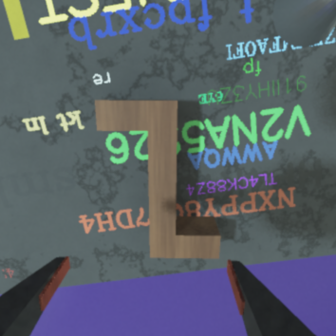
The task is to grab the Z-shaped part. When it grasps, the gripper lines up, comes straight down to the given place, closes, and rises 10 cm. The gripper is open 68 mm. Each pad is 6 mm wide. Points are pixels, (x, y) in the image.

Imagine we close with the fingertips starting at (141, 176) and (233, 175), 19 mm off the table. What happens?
It's held firmly, and lifts cleanly.
